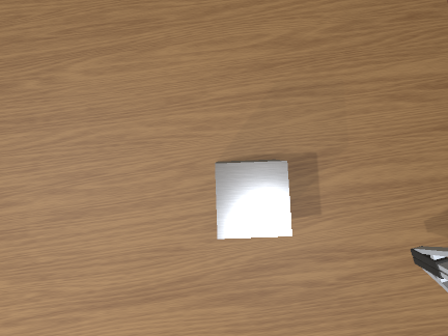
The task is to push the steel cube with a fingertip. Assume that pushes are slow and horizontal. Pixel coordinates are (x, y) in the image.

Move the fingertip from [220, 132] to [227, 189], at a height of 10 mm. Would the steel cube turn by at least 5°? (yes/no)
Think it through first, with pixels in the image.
In the image, it goes mostly down.
The center of mass is at [249, 194].
The push's line passes left of the center of mass.
Pushing down, left of the center of mass, turns it counterclockwise.
Answer: yes
